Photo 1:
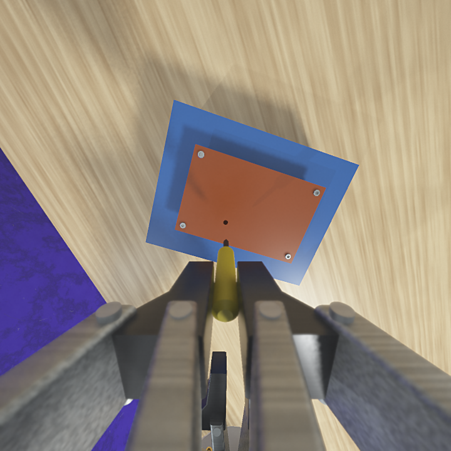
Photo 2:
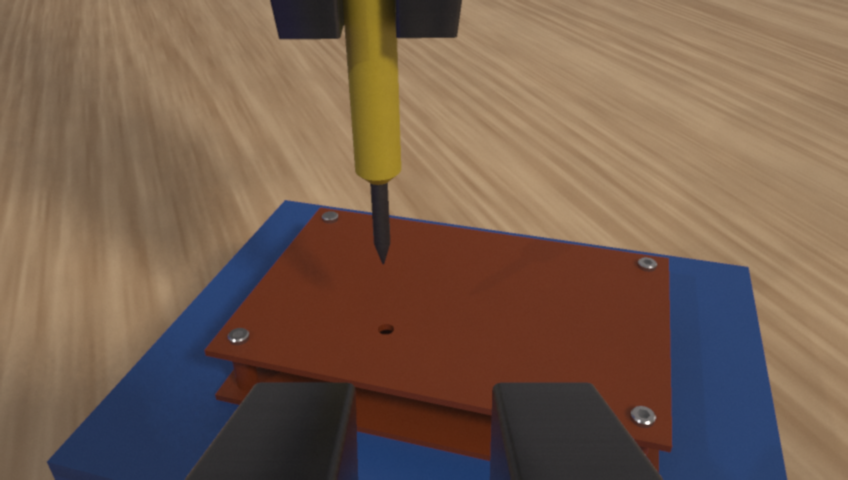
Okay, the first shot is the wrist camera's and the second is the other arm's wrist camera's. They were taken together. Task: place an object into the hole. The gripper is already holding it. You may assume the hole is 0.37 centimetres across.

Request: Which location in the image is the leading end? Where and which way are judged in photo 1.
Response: [226, 239]
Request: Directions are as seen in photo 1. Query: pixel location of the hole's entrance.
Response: [225, 222]
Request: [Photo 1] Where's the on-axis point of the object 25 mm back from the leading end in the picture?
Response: [225, 256]
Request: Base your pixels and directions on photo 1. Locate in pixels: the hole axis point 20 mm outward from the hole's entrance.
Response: [225, 230]
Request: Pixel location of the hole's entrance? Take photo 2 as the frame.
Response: [386, 329]
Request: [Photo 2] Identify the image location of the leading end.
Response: [383, 263]
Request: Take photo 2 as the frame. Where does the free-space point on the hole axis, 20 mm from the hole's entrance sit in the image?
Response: [382, 256]
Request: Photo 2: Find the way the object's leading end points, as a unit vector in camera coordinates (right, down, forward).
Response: [0.01, 0.83, 0.55]
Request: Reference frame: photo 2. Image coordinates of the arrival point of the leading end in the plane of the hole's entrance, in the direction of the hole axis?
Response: [387, 345]
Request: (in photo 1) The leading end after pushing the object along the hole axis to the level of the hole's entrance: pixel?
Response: [226, 229]
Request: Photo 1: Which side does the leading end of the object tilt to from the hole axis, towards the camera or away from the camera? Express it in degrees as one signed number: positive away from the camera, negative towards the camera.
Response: 0
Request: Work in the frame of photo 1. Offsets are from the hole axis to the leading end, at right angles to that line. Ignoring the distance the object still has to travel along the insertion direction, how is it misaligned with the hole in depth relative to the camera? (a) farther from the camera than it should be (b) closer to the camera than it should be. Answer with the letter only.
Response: a
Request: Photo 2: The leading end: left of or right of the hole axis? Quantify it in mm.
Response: 0.1 mm right
